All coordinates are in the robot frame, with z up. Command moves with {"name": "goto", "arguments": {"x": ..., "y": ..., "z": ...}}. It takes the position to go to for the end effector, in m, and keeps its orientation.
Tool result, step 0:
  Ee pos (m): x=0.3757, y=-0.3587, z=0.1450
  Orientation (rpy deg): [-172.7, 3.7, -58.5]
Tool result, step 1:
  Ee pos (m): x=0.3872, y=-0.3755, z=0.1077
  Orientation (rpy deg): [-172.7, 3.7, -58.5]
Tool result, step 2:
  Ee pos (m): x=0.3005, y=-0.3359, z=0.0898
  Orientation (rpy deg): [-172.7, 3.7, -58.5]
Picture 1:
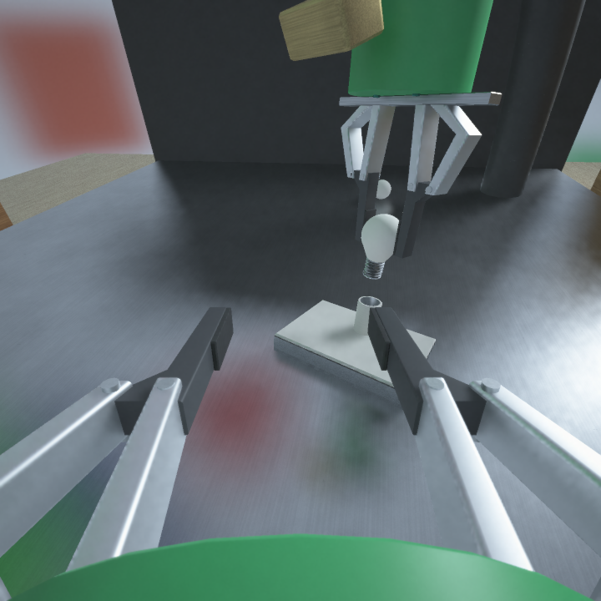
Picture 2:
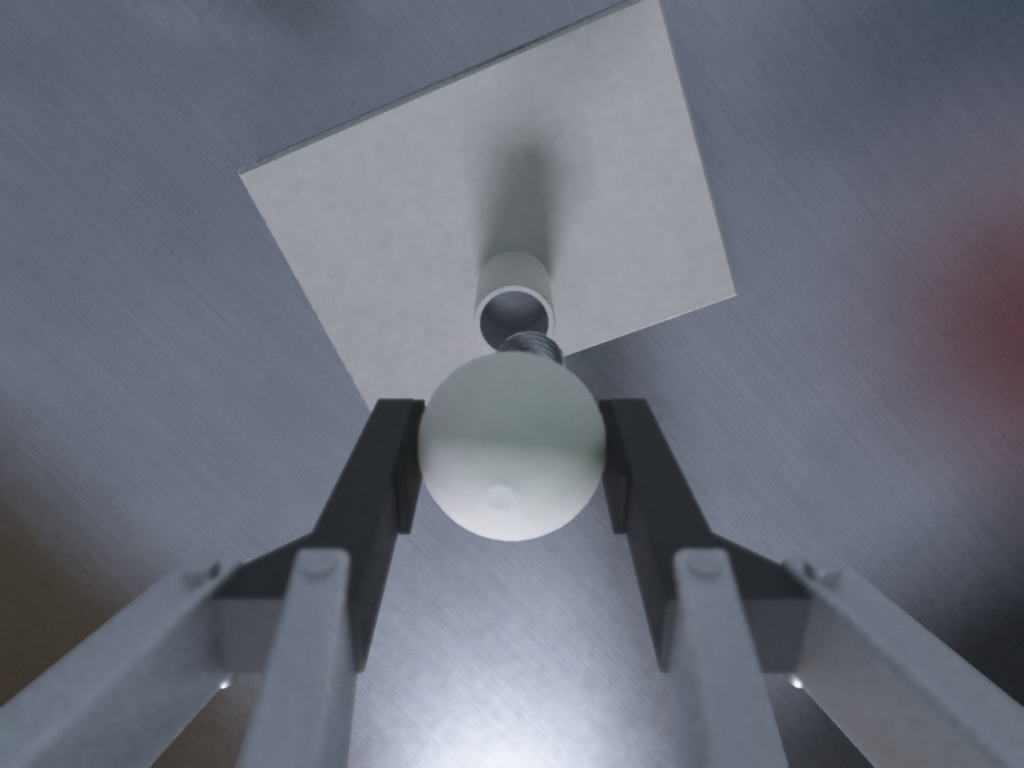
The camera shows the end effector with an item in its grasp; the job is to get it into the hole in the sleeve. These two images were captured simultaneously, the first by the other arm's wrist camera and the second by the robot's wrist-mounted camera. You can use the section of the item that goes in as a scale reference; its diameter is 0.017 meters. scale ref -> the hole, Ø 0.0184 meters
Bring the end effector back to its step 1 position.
{"name": "goto", "arguments": {"x": 0.3872, "y": -0.3755, "z": 0.1077}}
